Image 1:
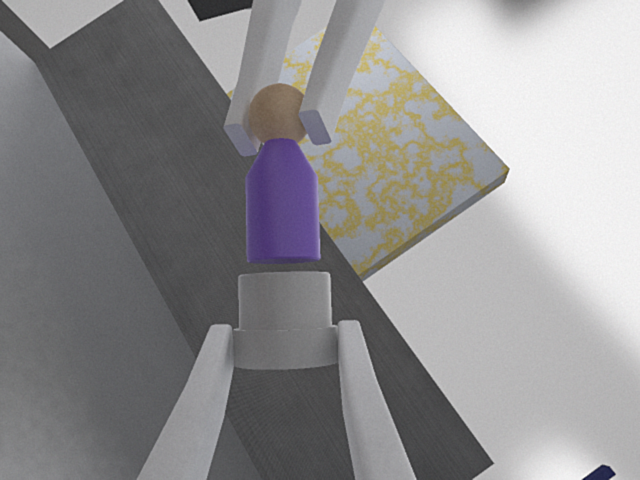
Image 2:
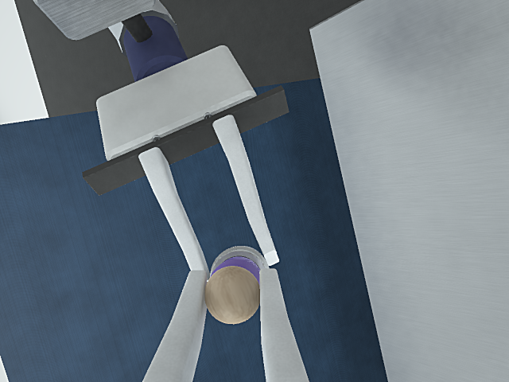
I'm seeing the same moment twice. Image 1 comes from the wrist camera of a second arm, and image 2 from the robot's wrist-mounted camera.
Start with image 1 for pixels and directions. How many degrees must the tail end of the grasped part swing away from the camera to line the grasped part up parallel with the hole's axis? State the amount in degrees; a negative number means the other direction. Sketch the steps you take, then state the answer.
Leading end at [283, 261]
50 mm back along its center line: [279, 88]
If it were straight, that would be at [279, 88]
The difference has a component of 0.1 px nearer to the camera
At about 1.4 px/mm, that's 0.1 / 1.4 = 0.1 mm
Its tail end leans asin(0.1 / 50) = 0° that way
Answer: 0

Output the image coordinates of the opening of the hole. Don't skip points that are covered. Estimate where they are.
[284, 274]

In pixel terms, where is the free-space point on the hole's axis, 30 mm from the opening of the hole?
[282, 168]

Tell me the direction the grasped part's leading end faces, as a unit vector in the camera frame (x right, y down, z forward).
[0.03, 0.99, -0.11]

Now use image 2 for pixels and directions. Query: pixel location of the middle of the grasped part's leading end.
[238, 280]

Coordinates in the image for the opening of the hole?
[238, 280]

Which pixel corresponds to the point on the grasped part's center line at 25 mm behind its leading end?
[235, 288]

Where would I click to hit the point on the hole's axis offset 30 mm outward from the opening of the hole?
[234, 288]

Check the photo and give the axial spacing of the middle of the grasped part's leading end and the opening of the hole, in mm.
3.6

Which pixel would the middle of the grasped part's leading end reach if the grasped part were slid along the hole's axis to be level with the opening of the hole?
[239, 279]

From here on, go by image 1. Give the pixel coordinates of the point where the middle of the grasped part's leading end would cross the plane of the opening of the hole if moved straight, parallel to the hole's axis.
[284, 274]
